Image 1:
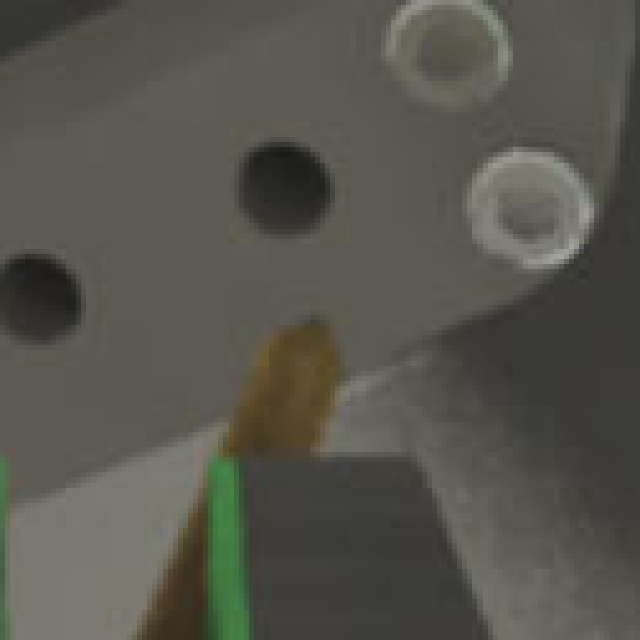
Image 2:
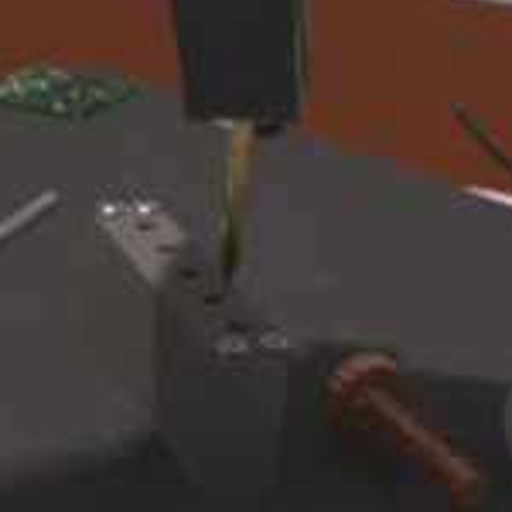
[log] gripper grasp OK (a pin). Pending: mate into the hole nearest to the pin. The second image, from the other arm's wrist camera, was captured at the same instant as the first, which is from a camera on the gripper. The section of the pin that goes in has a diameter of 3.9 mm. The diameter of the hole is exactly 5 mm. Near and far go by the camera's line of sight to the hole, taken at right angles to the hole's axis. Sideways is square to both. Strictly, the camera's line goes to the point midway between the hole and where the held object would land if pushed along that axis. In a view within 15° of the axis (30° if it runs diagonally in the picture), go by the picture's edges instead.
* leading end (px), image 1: (320, 321)
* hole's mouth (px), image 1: (283, 189)
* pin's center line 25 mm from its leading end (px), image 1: (223, 563)
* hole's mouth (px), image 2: (237, 327)
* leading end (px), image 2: (225, 287)
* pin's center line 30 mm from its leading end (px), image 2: (240, 142)
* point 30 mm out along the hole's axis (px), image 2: (253, 186)
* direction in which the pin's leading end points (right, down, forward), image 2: [-0.13, 0.95, 0.27]
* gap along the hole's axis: 9.5 mm
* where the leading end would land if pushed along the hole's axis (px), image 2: (221, 332)
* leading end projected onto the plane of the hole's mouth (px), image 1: (348, 250)

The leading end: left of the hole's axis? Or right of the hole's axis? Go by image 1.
right

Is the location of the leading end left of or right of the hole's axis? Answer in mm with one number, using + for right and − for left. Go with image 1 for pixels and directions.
4.1

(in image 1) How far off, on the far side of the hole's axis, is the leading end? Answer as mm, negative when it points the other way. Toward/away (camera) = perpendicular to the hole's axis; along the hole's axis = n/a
1.5

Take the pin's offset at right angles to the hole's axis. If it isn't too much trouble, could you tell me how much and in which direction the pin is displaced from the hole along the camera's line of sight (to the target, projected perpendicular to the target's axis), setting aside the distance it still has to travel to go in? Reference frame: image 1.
1.5 mm away from the camera
